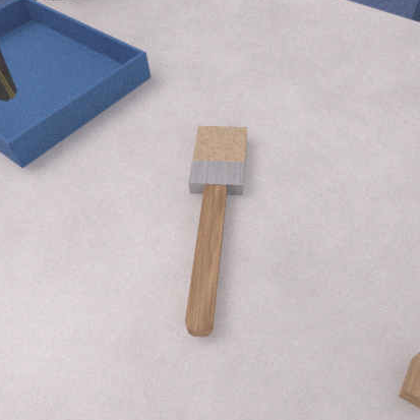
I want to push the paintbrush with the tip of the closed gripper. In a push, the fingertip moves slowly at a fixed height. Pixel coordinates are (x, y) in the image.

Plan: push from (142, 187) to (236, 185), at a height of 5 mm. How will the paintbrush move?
It slides, and turns clockwise by about 20° (seen from above).
